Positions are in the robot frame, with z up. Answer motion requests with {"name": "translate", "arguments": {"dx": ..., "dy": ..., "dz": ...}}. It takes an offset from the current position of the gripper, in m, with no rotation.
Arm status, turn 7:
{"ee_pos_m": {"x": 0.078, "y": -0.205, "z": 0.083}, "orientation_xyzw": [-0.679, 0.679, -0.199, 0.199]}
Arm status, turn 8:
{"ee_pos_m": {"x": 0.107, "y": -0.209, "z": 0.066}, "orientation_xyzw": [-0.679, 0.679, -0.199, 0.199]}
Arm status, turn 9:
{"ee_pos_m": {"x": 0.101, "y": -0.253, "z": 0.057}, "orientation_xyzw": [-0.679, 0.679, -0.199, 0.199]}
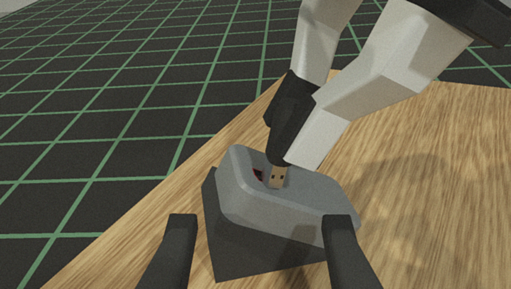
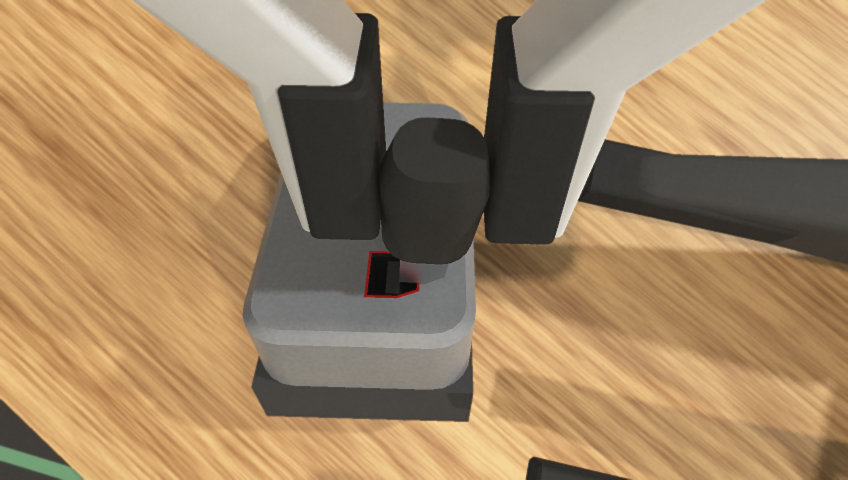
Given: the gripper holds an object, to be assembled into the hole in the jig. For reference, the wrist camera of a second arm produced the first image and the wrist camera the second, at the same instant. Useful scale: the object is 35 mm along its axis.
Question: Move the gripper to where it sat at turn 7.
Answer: {"name": "translate", "arguments": {"dx": -0.023, "dy": 0.048, "dz": 0.026}}
